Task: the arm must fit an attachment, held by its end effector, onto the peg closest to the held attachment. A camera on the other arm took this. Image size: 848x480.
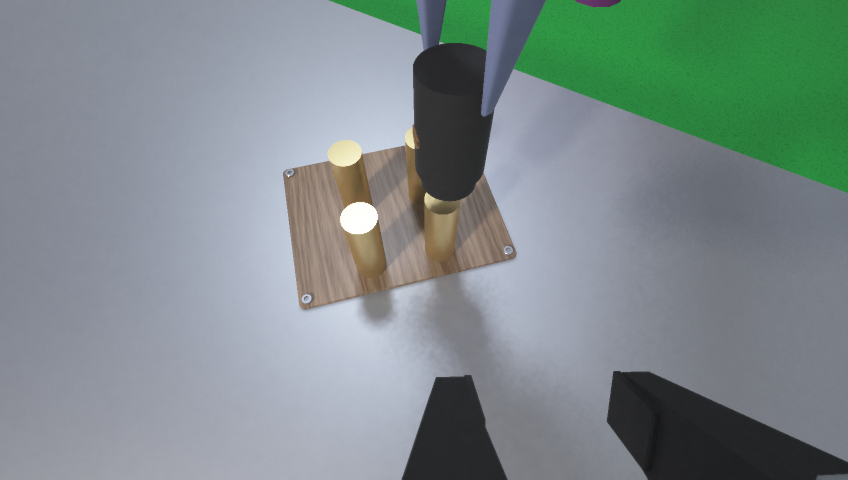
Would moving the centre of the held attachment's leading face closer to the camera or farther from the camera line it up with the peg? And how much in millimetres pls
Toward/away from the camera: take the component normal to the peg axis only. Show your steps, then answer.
Bottom at (448, 180), peg at (442, 199)
Gap along the axis ≈ 20.4 mm
Pushed straight on, it lands at (446, 202)
Its miss has a component of 3.3 px closer to the camera
Scale that way ≈ 1.52 px/mm
Offset = 3.3 / 1.52 = 2.2 mm
So: Farther, 2.2 mm
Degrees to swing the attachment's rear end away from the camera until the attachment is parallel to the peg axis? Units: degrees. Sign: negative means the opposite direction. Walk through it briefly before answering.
If it were straight, the attachment would be seen about 37° from end-on
It's seen about 42° from end-on
Its rear end leans 42 - 37 = 5° farther from the camera, so its bottom points closer to the camera
So: -5
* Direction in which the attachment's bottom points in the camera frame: [-0.01, 0.56, 0.83]
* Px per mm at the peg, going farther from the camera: 1.5
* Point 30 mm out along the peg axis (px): (444, 164)
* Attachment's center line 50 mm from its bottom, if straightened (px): (454, 104)
